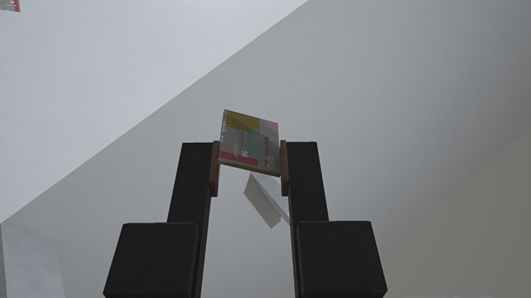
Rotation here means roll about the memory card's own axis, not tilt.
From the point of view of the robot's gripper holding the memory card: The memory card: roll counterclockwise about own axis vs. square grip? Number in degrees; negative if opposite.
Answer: -19

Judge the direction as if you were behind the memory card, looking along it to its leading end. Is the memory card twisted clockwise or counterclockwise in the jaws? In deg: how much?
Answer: 19° clockwise

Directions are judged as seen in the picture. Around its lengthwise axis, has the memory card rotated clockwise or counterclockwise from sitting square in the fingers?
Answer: Clockwise
